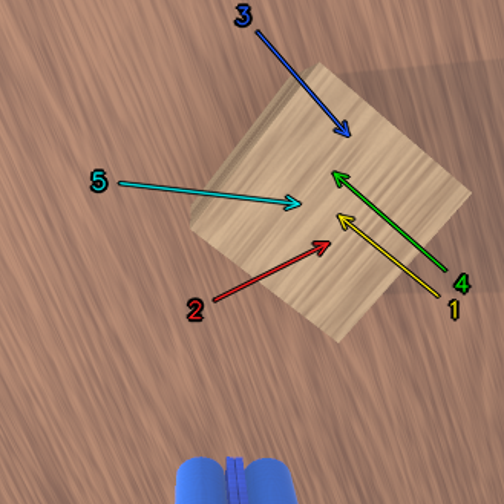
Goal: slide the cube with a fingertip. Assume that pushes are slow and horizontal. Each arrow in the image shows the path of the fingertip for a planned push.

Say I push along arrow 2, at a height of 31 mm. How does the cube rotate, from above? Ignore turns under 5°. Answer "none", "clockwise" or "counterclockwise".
counterclockwise
